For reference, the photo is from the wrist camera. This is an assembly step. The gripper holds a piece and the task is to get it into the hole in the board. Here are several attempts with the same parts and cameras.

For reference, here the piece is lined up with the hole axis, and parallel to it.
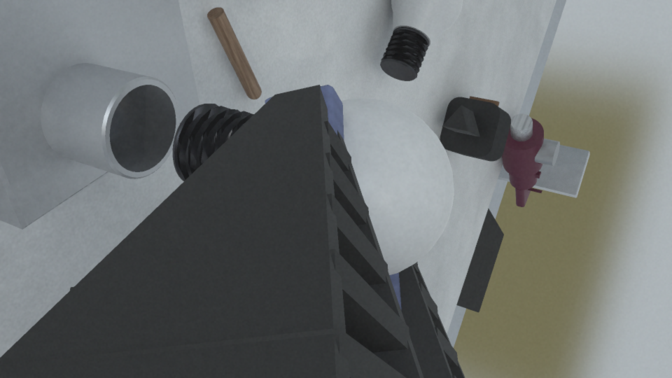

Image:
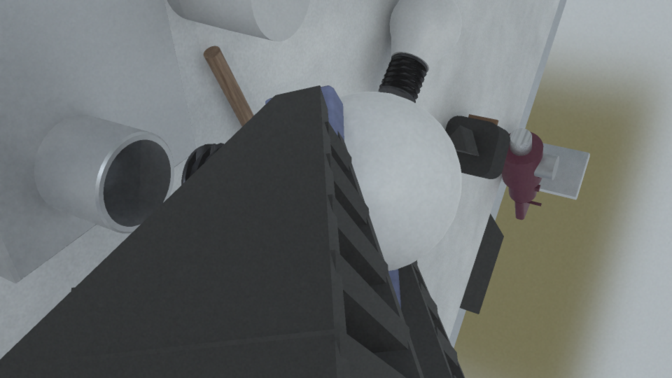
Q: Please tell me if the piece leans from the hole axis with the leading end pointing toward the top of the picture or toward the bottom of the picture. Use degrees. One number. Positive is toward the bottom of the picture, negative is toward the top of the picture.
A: 14

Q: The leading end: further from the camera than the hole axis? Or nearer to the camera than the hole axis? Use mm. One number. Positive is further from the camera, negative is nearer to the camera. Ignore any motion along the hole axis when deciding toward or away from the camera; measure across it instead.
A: 3
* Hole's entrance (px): (139, 183)

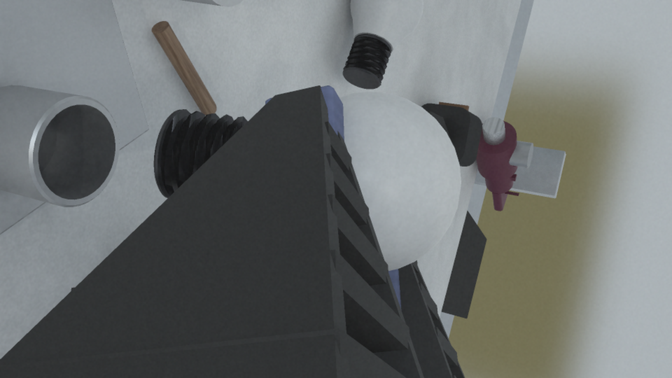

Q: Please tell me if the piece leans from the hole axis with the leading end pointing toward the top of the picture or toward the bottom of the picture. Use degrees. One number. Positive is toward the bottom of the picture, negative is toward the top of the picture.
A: 3

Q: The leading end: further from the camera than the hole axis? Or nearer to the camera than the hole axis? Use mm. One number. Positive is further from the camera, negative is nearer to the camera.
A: 2
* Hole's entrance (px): (79, 152)

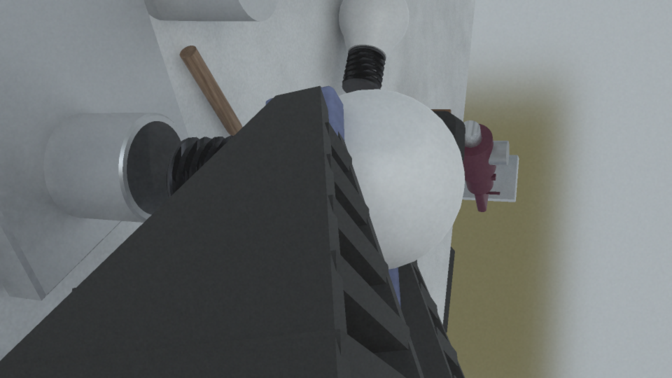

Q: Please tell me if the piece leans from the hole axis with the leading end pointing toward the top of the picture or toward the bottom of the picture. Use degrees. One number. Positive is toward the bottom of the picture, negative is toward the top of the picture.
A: 2

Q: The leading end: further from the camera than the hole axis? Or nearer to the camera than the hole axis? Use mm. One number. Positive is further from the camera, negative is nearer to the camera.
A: 0
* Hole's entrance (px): (158, 168)

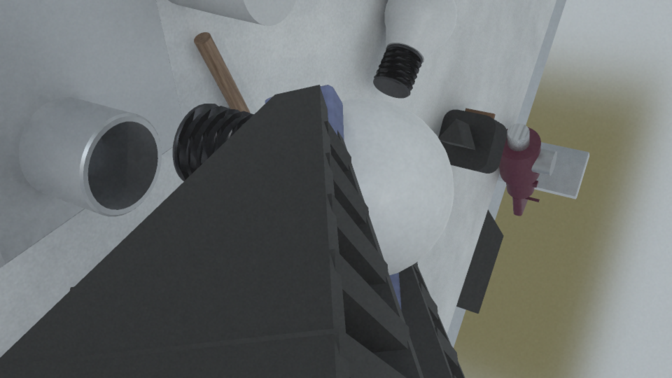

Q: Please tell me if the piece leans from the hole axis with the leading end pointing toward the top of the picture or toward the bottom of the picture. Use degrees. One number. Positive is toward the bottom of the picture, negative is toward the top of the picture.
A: 0

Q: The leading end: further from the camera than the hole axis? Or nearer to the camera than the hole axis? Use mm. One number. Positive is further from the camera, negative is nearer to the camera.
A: 2
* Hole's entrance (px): (125, 166)

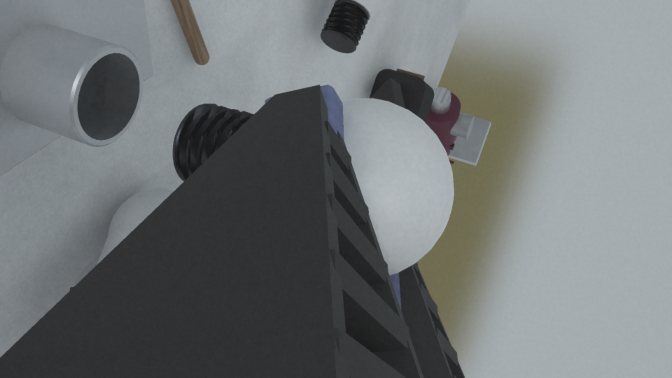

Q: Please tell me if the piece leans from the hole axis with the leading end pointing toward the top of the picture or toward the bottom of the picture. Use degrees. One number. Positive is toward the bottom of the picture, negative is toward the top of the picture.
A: 3

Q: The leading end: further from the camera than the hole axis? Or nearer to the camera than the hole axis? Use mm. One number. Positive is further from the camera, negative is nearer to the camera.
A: 1
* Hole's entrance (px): (110, 97)

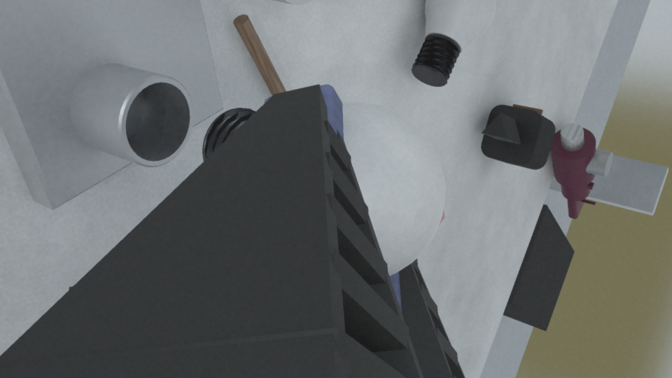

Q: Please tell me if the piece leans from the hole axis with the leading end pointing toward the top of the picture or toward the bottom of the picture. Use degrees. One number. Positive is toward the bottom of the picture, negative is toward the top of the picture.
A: -3

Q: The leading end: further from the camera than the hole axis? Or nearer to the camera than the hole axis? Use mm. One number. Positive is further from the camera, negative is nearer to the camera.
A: 0
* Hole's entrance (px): (159, 122)
